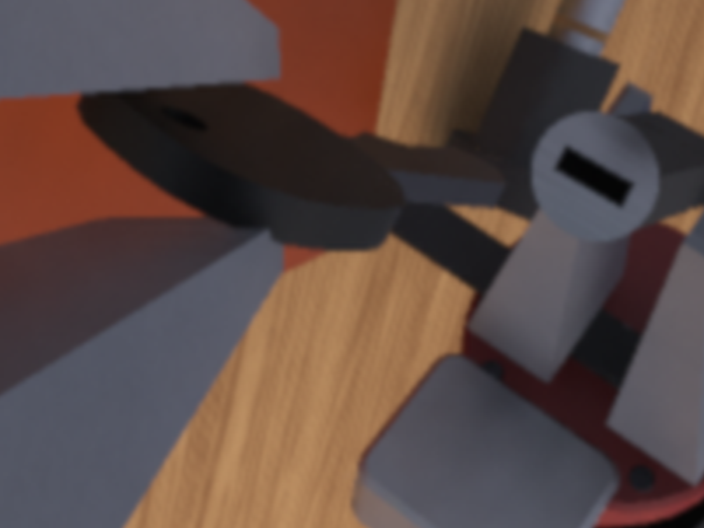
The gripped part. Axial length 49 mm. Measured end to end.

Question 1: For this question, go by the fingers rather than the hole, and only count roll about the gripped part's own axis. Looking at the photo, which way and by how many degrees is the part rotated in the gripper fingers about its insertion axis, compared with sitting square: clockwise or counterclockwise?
clockwise, 27°
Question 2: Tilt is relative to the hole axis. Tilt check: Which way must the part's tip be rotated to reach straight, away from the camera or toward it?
The tip must be rotated 8° away from the camera.
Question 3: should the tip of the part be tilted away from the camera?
yes
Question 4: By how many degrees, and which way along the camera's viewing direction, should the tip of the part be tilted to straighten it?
8° away from the camera
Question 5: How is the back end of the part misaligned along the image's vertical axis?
Tilted up
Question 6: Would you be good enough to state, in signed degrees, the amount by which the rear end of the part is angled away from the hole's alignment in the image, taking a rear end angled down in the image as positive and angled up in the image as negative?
-10°
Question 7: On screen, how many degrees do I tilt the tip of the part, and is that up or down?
10°, up
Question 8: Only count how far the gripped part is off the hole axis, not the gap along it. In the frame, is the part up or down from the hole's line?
It's up from the line in the frame.
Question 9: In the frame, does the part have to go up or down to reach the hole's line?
It has to go down in the frame.
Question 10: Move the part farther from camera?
No
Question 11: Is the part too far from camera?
Yes
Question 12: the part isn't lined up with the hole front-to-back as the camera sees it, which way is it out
back, away from the camera
